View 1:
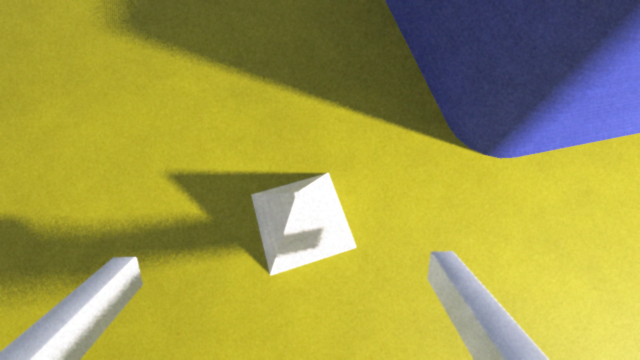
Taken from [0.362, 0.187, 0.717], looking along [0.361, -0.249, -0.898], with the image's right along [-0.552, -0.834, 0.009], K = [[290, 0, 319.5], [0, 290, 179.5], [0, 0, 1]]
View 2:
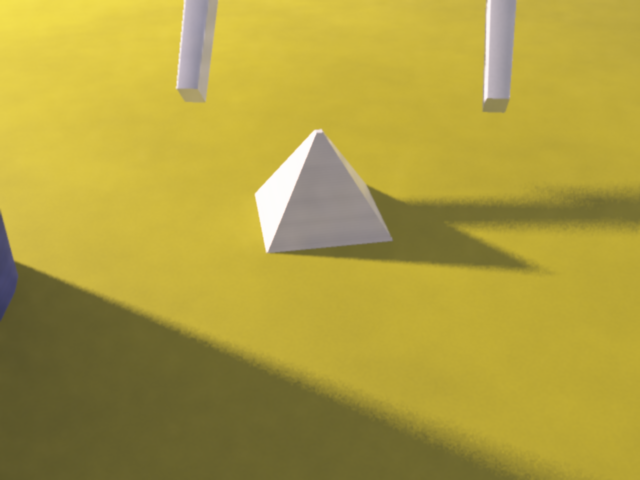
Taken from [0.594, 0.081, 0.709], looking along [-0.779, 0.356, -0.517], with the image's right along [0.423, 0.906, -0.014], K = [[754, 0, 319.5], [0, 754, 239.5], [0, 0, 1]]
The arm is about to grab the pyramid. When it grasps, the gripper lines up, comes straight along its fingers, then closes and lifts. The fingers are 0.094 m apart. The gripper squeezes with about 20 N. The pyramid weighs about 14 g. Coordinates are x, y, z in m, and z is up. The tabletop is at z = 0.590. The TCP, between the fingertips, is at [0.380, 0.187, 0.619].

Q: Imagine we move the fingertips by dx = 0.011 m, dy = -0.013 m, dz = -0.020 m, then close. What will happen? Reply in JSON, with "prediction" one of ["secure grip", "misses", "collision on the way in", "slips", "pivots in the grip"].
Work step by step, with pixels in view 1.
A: Open fingertips: [189, 237] and [417, 233]
Their height above the table: 0.009 m
Way in: clear.
The fingers overlap it by 0.006 m from their tips.
They meet a corner or a slope.
That's too steep for friction to hold.
Answer: {"prediction": "slips"}
